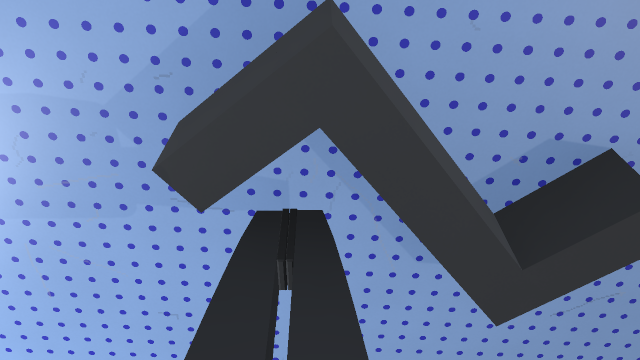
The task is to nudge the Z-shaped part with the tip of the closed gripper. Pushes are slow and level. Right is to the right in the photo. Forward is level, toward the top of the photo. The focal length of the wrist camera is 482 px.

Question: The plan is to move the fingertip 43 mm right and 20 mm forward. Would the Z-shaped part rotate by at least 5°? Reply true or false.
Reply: false

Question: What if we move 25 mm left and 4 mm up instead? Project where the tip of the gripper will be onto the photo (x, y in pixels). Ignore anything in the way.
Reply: (205, 229)

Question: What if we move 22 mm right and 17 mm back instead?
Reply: (362, 263)

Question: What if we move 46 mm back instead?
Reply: (294, 324)

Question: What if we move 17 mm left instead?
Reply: (234, 222)

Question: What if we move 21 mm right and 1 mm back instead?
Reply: (360, 224)

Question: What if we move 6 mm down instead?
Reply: (291, 210)
